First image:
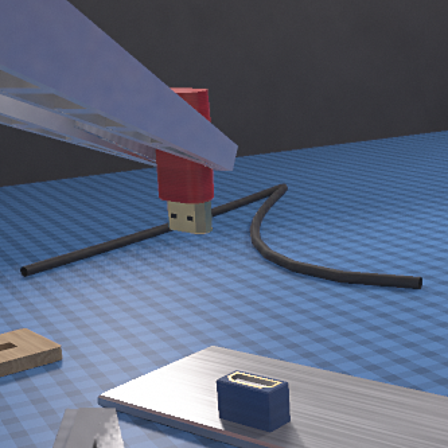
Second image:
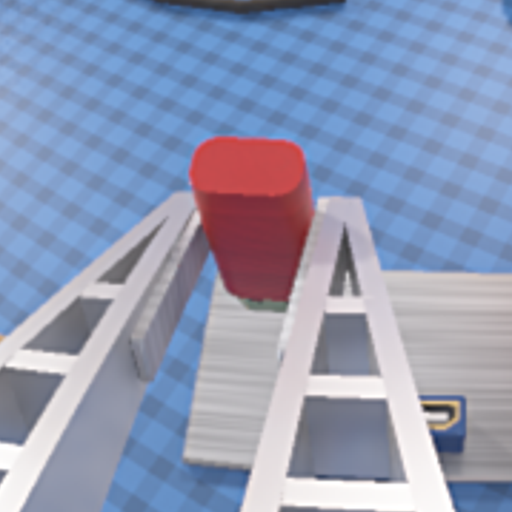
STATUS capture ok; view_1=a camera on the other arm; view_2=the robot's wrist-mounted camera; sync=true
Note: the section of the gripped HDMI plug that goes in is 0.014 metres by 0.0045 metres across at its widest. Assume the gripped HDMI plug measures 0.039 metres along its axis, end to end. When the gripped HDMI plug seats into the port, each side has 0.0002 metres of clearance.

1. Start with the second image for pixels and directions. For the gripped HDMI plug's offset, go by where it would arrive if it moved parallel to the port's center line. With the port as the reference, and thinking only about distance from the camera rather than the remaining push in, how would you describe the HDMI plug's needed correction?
Closer to the camera
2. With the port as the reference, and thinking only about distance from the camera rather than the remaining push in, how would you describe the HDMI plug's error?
Further from the camera than the target
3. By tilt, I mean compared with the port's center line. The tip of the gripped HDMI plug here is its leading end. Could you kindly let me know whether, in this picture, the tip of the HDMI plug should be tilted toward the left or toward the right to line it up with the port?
The tip should be tilted toward the right.
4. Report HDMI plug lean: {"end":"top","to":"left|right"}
{"end":"top","to":"right"}
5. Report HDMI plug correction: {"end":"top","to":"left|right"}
{"end":"top","to":"left"}
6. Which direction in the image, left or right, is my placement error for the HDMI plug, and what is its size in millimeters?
Left, 22.2 mm
